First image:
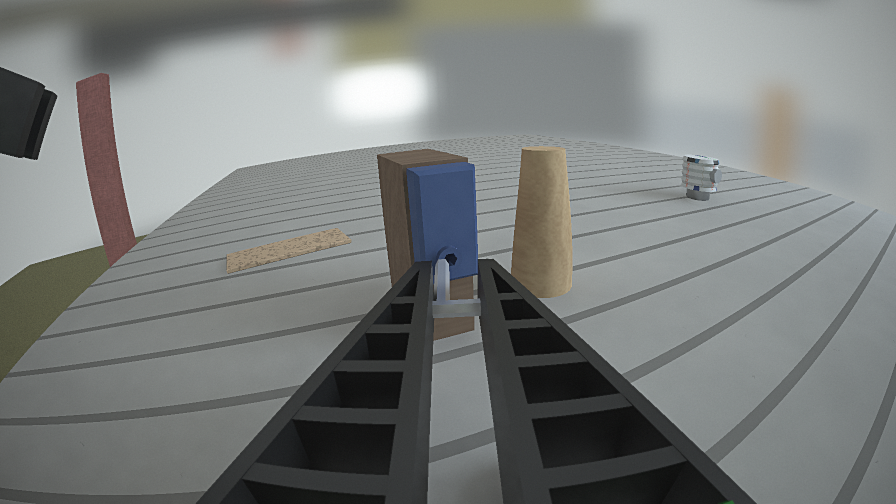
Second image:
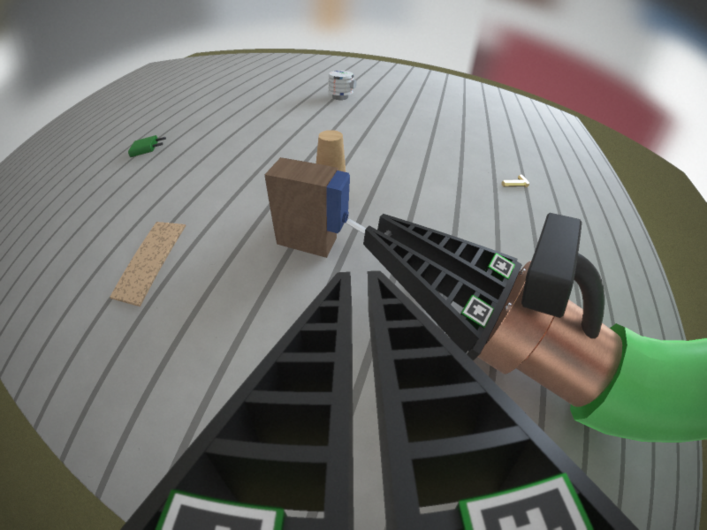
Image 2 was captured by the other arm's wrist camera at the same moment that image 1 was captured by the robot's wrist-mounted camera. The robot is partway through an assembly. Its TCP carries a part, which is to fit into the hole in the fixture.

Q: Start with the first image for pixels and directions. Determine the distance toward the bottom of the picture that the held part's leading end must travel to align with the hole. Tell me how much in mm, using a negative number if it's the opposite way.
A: -0.4
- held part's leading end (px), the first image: (442, 264)
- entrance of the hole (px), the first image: (450, 260)
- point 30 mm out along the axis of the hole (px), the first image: (487, 294)
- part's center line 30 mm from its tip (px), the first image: (441, 307)
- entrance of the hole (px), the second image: (347, 217)
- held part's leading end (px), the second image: (347, 221)
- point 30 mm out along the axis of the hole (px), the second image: (384, 226)
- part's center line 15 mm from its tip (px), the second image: (363, 230)
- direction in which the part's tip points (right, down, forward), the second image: [-0.79, -0.51, 0.35]
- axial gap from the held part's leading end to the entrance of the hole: 2.0 mm
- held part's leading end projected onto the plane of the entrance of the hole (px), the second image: (345, 220)
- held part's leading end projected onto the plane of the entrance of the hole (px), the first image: (440, 262)
